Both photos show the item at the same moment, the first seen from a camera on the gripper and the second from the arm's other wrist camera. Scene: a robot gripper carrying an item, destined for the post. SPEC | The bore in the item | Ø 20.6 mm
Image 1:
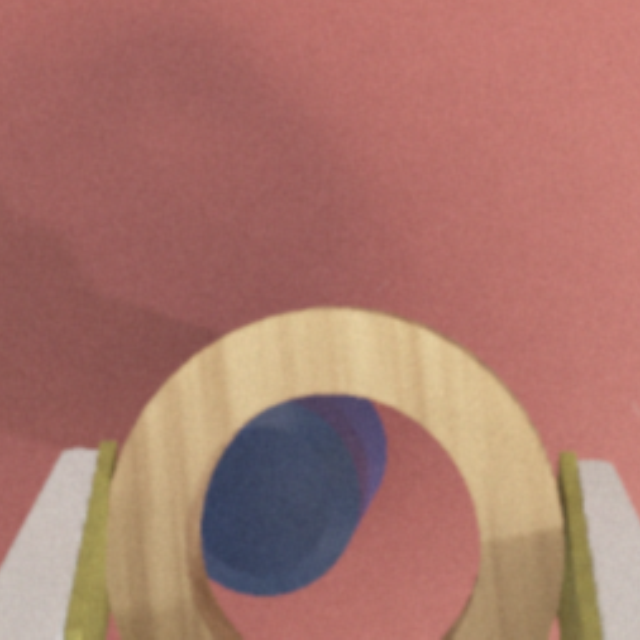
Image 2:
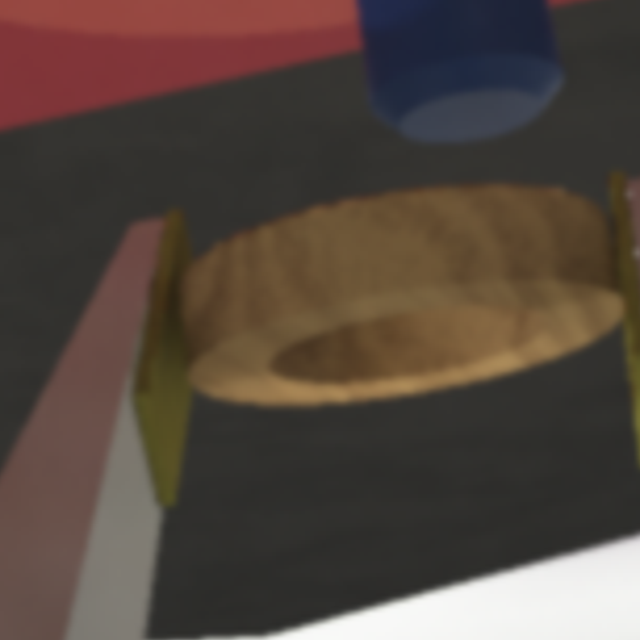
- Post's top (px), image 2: (470, 116)
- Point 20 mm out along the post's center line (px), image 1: (221, 540)
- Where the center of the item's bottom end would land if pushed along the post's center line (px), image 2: (379, 130)
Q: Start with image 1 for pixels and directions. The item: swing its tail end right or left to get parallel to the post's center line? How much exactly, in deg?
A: 0°
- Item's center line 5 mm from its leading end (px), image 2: (406, 323)
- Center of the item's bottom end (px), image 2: (396, 255)
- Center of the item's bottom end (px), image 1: (340, 530)
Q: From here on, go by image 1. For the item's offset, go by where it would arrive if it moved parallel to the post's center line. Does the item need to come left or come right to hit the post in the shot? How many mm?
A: Left, 7.1 mm
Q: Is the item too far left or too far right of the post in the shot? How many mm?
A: Right, 7.1 mm
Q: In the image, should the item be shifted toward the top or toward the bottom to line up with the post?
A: Toward the top
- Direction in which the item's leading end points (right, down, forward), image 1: [0.09, 0.15, 0.99]
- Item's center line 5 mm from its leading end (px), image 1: (333, 541)
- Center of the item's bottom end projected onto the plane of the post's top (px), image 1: (351, 511)
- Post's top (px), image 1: (260, 500)
